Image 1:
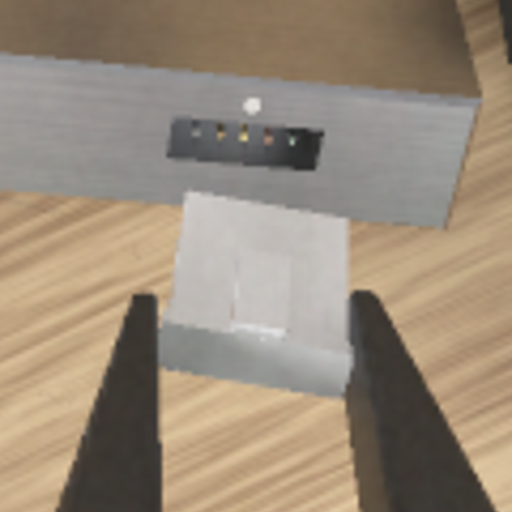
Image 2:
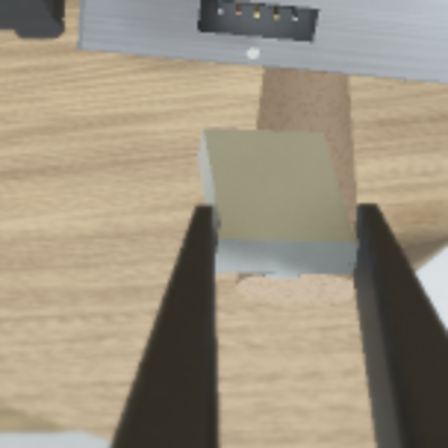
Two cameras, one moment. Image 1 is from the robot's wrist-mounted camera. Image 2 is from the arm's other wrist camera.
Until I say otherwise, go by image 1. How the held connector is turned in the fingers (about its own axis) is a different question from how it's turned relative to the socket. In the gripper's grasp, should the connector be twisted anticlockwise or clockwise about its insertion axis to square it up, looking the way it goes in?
Anticlockwise
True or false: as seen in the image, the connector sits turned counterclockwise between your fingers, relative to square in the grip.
False
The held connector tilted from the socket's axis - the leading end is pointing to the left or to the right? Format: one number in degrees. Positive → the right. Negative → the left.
5.8
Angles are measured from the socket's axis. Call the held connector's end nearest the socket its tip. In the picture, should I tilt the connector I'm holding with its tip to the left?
Yes
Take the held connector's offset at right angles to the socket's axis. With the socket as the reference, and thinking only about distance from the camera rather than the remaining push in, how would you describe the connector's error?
Closer to the camera than the target
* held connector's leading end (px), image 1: (263, 223)
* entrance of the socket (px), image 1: (245, 144)
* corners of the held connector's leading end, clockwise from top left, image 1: (187, 188), (348, 217), (338, 257), (179, 229)
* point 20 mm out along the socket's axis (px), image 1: (254, 243)
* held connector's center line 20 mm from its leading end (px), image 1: (254, 334)
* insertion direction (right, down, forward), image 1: [-0.03, -0.65, 0.76]
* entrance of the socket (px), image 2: (257, 20)
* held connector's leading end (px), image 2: (260, 143)
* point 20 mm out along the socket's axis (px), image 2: (263, 92)
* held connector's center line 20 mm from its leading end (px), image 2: (281, 235)
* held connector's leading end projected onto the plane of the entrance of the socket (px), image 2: (253, 53)
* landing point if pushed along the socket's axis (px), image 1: (251, 102)
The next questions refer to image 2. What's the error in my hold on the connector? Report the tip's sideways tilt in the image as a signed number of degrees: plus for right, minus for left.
-5.9°
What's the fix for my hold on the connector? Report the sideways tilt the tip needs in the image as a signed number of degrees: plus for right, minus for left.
5.9°
